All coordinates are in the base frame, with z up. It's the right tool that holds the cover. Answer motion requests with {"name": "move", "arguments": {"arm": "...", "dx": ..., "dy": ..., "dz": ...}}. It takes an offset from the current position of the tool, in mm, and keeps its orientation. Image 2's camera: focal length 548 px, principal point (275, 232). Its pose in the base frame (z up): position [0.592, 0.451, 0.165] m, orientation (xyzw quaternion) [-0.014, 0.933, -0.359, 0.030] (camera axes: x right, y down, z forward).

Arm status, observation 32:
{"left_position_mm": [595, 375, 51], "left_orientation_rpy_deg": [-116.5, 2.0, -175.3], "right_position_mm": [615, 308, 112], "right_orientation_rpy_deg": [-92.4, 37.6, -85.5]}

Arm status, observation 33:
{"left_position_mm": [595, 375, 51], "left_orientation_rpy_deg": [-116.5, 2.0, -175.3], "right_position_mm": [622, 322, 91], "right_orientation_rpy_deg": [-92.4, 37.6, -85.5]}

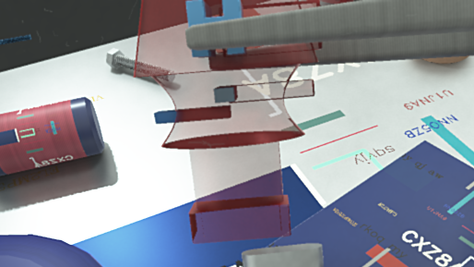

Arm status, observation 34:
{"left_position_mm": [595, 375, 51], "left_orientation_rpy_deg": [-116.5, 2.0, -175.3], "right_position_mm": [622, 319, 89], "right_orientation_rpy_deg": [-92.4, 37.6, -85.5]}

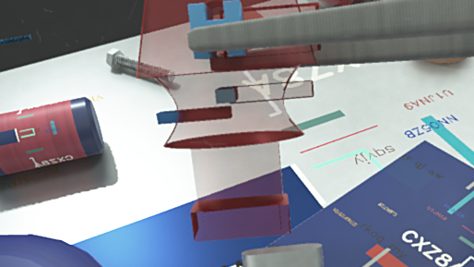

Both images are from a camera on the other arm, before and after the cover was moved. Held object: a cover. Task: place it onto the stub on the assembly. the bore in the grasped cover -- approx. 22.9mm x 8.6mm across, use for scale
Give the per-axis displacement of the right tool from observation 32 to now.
[7, 11, -23]
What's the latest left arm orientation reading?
[-116.5, 2.0, -175.3]
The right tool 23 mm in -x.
{"name": "move", "arguments": {"arm": "right", "dx": -23, "dy": 0, "dz": 0}}
